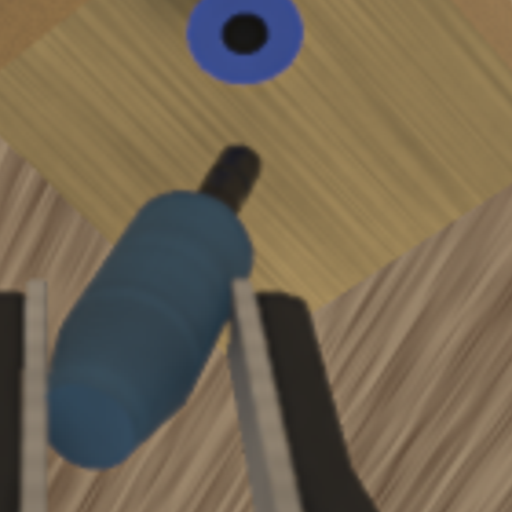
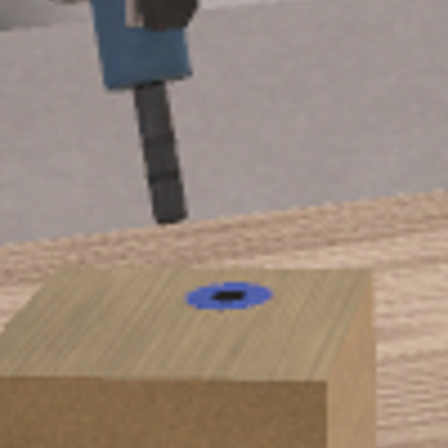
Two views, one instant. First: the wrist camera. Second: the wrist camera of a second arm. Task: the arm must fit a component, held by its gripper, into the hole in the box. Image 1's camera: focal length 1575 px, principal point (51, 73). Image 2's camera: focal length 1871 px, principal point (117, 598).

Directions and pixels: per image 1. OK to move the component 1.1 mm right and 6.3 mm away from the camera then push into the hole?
No. That move goes the wrong way. Tilt the component's tail end 16 deg right and 6 deg away from the camera, pivoting on its leading end. Move the component 1.1 mm right and 6.3 mm towards the camera. Then slide it straight in.
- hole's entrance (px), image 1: (244, 33)
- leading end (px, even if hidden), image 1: (241, 161)
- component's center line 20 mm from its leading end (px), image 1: (165, 291)
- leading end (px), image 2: (172, 223)
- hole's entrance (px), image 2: (228, 296)
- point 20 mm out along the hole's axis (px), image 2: (219, 104)
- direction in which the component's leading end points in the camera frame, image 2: [0.17, 0.97, 0.17]
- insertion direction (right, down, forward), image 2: [0.07, 0.89, 0.44]
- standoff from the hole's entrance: 9.1 mm
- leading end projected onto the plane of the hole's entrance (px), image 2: (177, 309)
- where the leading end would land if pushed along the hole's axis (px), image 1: (237, 104)
